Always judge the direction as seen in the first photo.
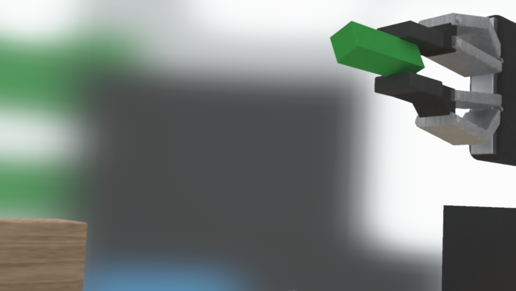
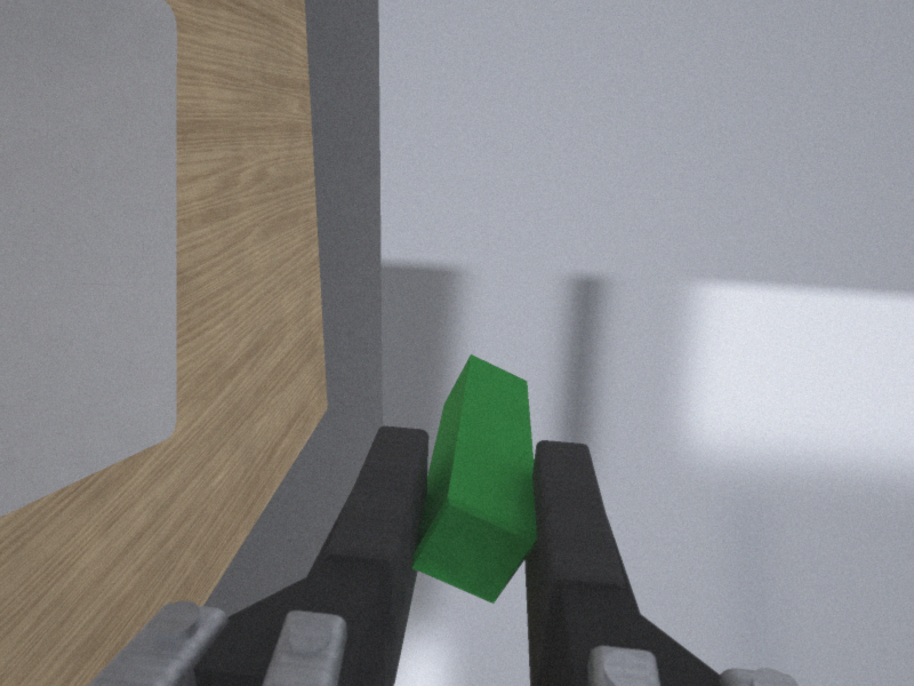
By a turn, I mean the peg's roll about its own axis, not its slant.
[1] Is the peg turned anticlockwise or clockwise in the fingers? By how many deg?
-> anticlockwise, 23°

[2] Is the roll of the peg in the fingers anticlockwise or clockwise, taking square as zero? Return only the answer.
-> anticlockwise
